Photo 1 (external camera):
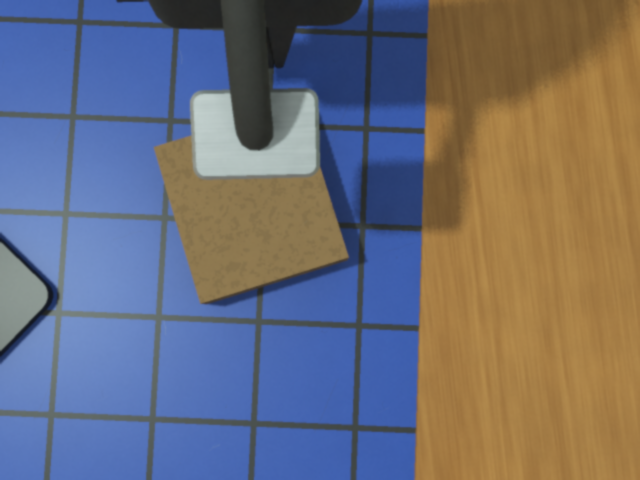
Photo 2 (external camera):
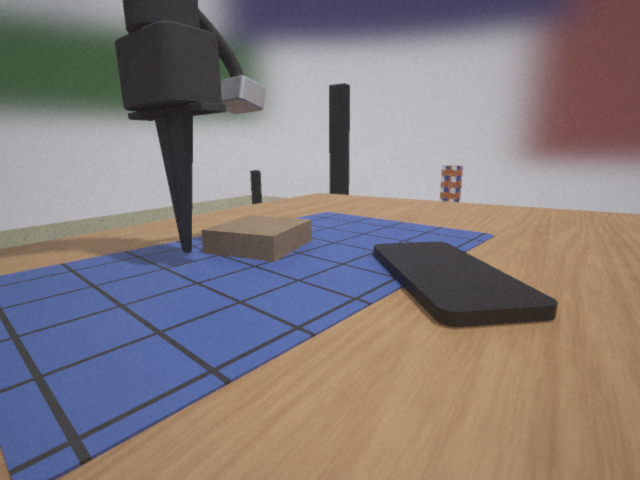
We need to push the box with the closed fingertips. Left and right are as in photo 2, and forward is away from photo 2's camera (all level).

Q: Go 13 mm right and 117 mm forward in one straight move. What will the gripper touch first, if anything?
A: The box
